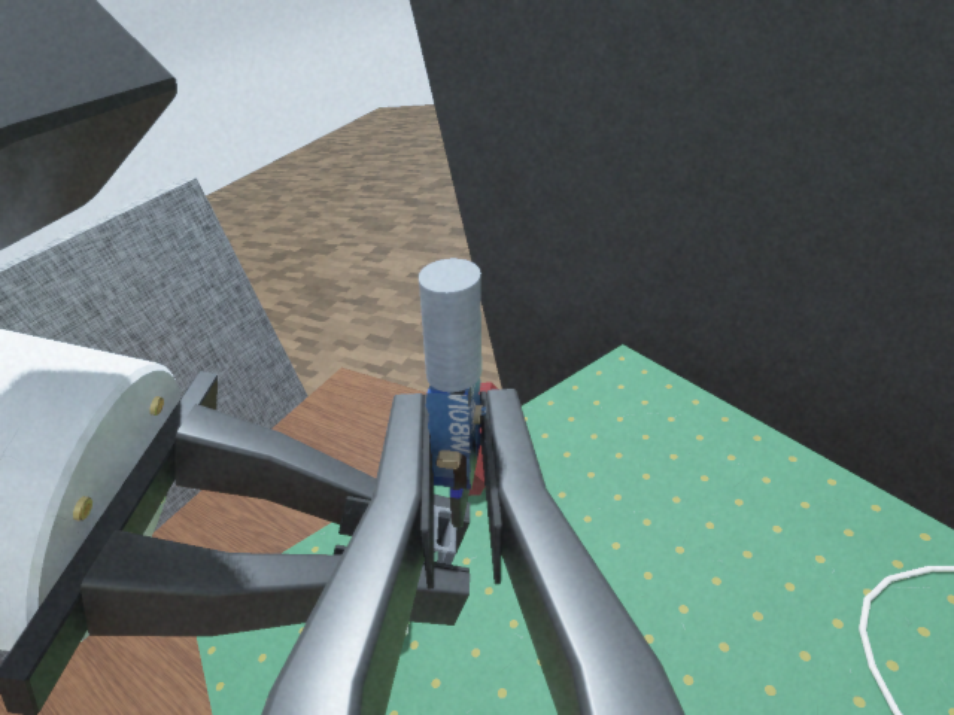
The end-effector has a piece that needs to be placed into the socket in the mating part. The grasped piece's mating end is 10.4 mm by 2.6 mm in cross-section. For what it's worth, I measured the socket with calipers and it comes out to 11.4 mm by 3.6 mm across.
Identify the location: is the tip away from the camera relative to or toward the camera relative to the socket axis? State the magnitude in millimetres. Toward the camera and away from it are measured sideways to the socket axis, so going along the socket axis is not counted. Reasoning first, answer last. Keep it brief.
Tip at (460, 512), socket at (444, 528)
Gap along the axis ≈ 20.5 mm
Pushed straight in, it lands at (439, 565)
Its miss has a component of 36.0 px toward the camera
Scale that way ≈ 3.22 px/mm
Offset = 36.0 / 3.22 = 11.2 mm
=> 11.2 mm toward

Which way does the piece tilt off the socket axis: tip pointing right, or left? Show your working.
Tip at (460, 512)
50 mm back along its center line: (452, 324)
If it were straight, that would be at (532, 333)
The difference has a component of 77.8 px left
At about 5.57 px/mm, that's 77.8 / 5.57 = 14.0 mm
Its tail end leans asin(14.0 / 50) = 16° that way, so its tip points right
=> Right

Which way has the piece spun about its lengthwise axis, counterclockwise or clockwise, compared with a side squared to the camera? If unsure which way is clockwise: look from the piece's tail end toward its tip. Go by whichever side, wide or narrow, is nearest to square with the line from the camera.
Clockwise

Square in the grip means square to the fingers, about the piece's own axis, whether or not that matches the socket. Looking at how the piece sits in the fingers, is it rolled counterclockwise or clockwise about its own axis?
Clockwise

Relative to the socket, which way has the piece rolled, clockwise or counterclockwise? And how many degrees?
9° clockwise
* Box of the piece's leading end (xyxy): [453, 497, 467, 527]
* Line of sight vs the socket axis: 40°
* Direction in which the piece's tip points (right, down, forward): [0.02, 0.82, 0.57]
